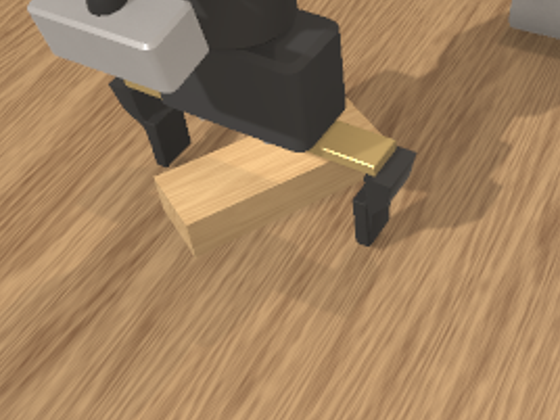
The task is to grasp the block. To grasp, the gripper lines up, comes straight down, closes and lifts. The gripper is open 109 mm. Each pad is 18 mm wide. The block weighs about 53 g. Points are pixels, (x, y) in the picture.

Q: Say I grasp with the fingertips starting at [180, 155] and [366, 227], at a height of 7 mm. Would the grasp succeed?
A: Yes
